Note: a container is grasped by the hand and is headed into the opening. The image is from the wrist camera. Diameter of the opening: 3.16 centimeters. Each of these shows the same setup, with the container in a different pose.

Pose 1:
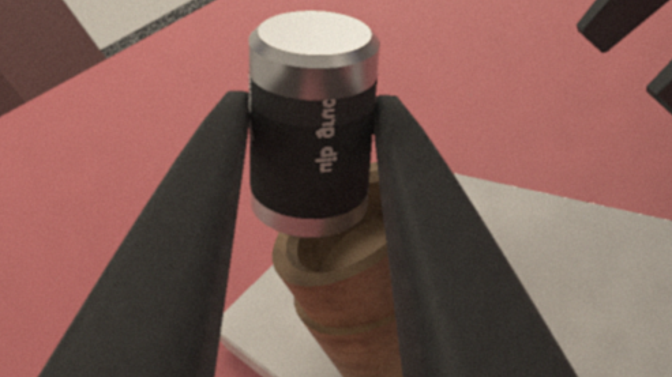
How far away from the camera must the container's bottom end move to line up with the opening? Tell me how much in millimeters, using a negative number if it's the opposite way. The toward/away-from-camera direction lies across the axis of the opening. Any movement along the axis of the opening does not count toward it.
-2.9
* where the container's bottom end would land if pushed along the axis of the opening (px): (322, 228)
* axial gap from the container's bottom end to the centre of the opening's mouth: 7.2 mm

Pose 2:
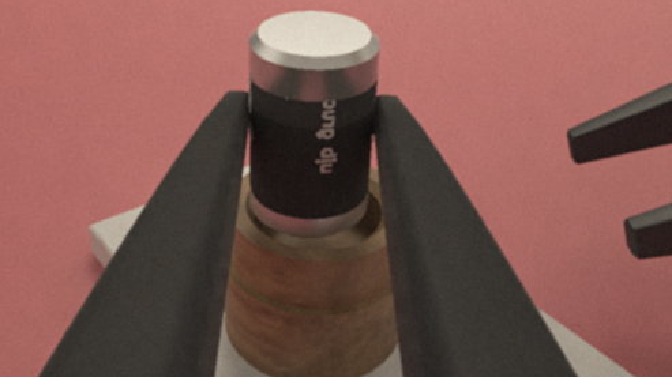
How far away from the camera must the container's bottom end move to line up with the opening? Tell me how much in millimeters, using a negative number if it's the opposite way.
1.9
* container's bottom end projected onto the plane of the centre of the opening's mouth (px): (308, 207)
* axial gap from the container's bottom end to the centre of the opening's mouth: 0.1 mm

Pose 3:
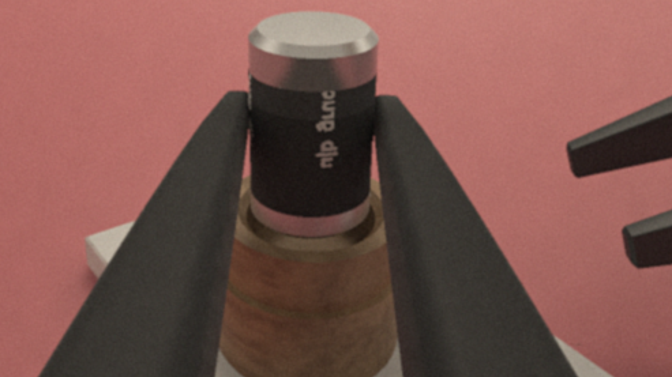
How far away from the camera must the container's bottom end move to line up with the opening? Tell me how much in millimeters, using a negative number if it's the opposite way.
2.3
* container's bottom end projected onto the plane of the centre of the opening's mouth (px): (309, 212)
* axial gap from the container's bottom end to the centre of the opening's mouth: 0.5 mm

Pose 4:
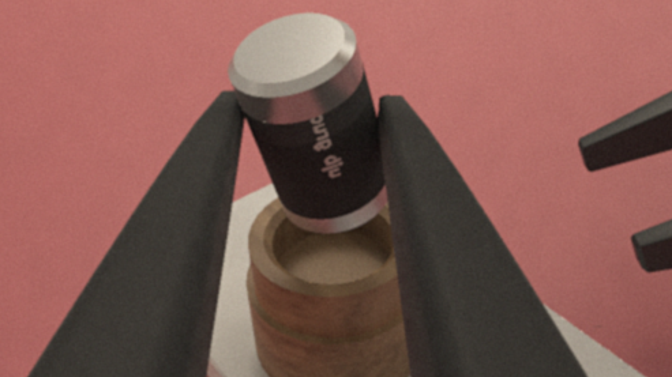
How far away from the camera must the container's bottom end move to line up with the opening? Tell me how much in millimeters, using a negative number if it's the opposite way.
0.0
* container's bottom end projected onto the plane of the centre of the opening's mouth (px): (341, 233)
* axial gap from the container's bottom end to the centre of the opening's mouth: 12.8 mm

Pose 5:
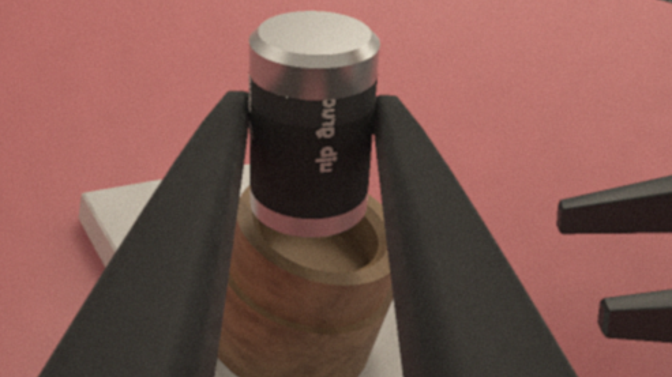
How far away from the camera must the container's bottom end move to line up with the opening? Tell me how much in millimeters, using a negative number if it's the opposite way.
5.8
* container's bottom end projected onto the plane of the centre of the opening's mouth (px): (300, 231)
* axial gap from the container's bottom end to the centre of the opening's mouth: 7.8 mm

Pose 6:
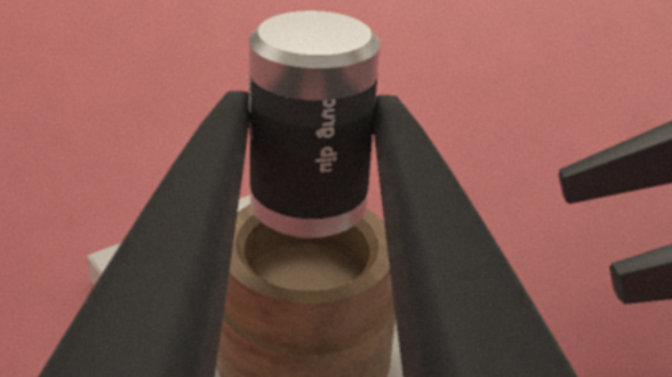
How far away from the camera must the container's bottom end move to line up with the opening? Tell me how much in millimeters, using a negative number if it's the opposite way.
0.0
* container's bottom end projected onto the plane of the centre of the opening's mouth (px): (307, 241)
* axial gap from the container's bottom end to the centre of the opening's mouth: 10.5 mm

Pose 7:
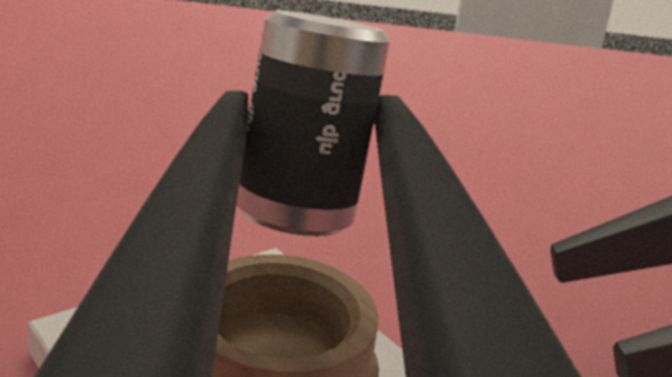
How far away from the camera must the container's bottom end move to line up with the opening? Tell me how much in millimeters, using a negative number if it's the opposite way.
-12.7
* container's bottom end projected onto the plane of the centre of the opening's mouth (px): (287, 275)
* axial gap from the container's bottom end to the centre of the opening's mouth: 15.8 mm

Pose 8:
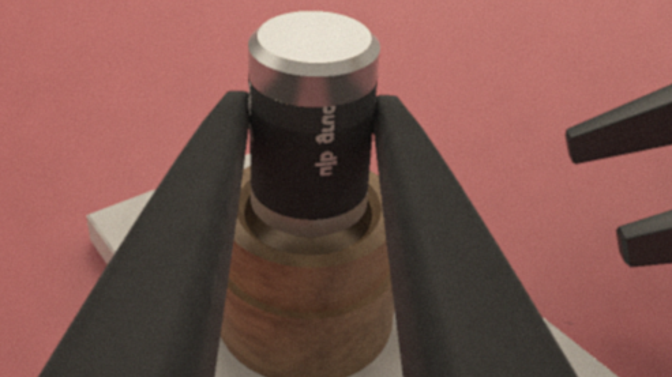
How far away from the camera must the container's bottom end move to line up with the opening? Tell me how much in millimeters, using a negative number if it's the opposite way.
0.0
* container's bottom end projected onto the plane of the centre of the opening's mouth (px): (308, 204)
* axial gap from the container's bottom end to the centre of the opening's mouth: 0.2 mm
